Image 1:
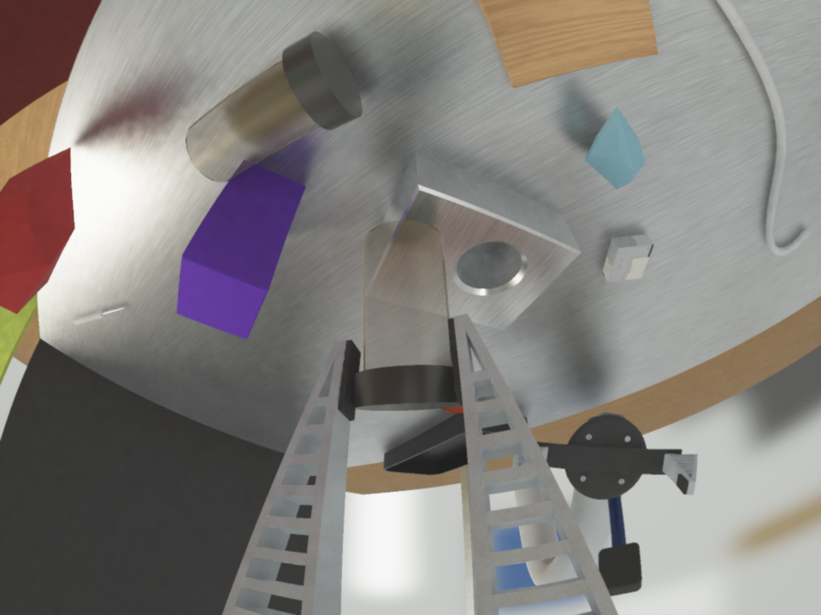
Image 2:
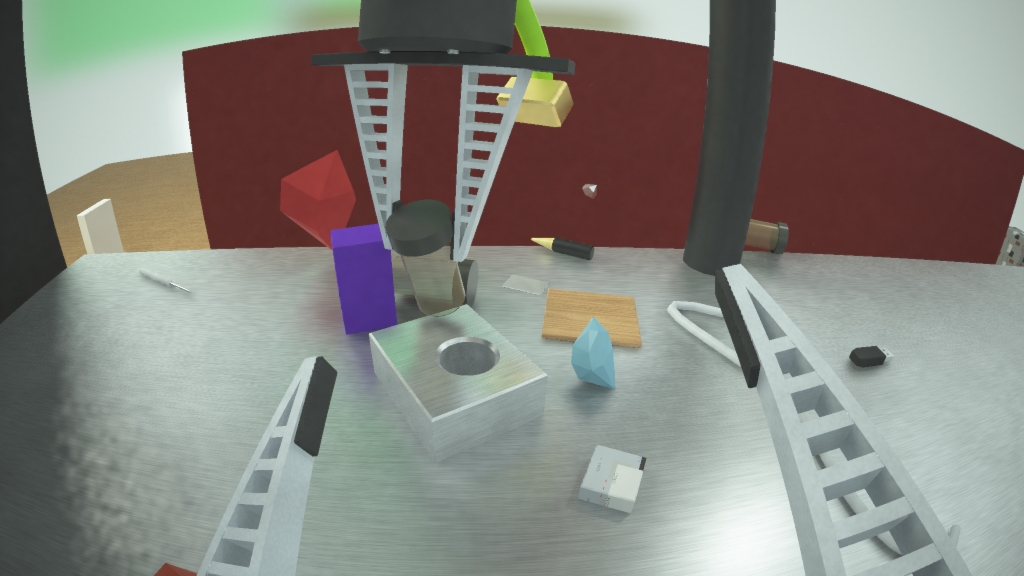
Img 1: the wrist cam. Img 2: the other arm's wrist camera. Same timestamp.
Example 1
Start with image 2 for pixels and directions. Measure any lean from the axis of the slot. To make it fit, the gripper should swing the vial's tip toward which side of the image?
Left
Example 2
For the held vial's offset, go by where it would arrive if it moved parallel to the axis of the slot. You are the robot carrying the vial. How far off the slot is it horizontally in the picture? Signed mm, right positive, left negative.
-13 mm
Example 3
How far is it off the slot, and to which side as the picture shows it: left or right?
13 mm to the left
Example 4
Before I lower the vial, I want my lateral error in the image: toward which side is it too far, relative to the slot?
The left.
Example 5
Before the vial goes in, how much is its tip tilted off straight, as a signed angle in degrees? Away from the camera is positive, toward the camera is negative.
+15°
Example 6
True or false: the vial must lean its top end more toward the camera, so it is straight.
False
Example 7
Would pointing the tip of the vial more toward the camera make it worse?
No
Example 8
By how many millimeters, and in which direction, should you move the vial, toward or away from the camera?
42 mm toward the camera
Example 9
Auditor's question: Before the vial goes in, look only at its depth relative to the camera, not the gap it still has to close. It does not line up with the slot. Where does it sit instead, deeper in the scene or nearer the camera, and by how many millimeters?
Deeper in the scene, 42 mm
